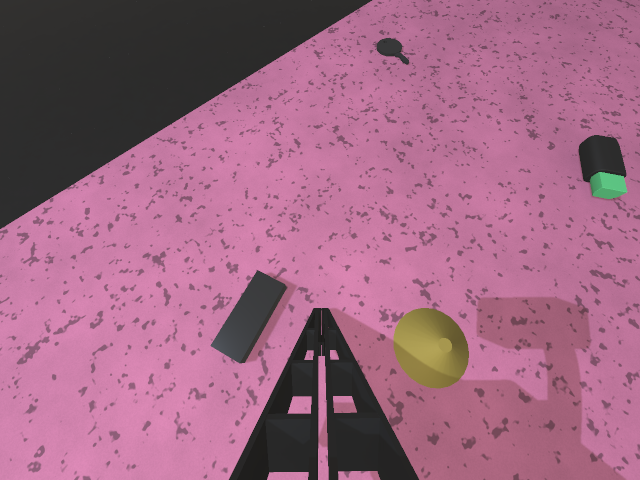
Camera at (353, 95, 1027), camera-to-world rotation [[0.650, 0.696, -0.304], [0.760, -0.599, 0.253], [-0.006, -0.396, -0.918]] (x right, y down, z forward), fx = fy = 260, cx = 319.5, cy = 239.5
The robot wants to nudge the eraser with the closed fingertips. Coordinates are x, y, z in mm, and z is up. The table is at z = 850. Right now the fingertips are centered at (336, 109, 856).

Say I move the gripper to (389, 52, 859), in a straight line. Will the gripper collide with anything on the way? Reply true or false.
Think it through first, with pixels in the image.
Path of the gripper's tip: (321, 313) to (302, 470)
Height above the table: 6 mm to 9 mm
Nothing is in the way.
Answer: false
